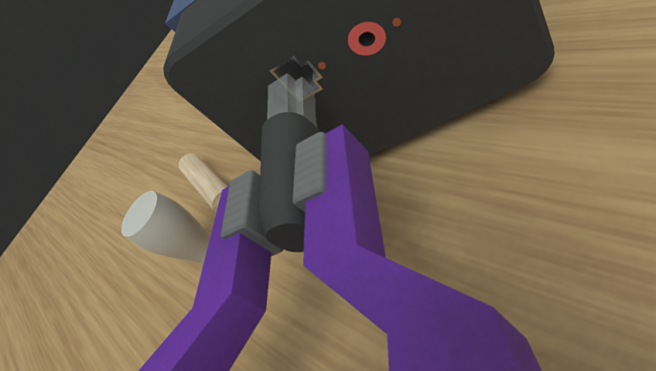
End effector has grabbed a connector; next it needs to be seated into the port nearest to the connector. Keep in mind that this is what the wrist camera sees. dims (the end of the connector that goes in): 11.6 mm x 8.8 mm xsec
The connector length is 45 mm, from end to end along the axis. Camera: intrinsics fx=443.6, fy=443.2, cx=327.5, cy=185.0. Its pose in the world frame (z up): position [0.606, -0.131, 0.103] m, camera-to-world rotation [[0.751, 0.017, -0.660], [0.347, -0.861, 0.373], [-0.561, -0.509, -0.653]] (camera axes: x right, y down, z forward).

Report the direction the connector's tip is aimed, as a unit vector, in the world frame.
[-0.45, 0.89, 0.06]
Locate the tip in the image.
[292, 91]
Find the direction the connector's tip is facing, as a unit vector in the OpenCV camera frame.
[-0.06, -0.81, 0.59]
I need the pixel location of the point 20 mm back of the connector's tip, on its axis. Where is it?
[293, 148]
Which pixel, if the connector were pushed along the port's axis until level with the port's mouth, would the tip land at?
[292, 81]
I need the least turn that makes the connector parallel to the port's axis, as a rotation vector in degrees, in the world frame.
[-3, -2, 0]
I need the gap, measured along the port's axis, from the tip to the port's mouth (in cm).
0.42
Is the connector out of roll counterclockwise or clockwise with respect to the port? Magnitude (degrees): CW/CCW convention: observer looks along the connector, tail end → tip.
2° counterclockwise
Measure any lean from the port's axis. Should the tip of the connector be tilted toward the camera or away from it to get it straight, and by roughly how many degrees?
Away from the camera, 2°
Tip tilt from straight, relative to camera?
2° toward the camera.
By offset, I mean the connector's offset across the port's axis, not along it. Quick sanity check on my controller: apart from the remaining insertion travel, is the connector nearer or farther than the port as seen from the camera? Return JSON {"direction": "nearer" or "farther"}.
{"direction": "farther"}
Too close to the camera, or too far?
Too far.
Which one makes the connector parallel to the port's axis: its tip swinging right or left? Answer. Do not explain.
right
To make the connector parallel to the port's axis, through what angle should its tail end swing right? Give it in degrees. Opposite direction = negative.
-3
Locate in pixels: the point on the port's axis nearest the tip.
[296, 89]
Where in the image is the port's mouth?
[296, 79]
